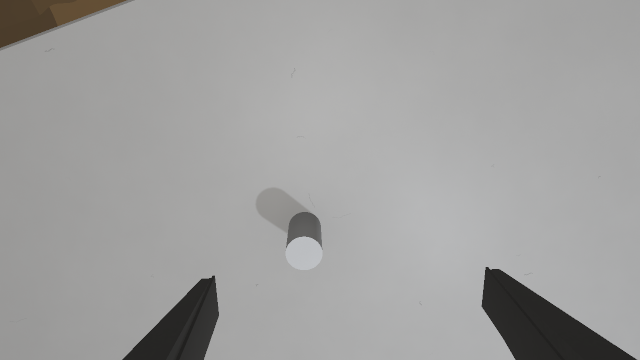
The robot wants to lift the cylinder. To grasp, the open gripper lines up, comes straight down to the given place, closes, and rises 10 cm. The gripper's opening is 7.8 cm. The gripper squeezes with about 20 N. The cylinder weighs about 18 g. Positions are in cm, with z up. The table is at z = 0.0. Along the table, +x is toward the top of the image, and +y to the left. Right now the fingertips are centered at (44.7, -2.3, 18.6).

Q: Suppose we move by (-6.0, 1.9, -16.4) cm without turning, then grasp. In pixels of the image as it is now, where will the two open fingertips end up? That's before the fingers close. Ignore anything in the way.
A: (244, 242) and (355, 239)

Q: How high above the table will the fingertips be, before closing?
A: 2.2 cm

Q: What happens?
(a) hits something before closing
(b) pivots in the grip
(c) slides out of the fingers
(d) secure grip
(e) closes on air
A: d

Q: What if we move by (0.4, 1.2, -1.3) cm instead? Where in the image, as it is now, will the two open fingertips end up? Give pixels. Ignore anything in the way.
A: (186, 262) and (431, 255)

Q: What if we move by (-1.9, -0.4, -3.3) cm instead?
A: (250, 291) and (455, 284)

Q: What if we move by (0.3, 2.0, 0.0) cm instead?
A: (146, 288) and (415, 279)

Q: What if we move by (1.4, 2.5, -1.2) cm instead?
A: (138, 236) and (391, 229)

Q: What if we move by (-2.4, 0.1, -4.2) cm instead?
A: (239, 289) and (432, 283)

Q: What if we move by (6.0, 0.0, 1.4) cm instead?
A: (184, 87) and (538, 79)
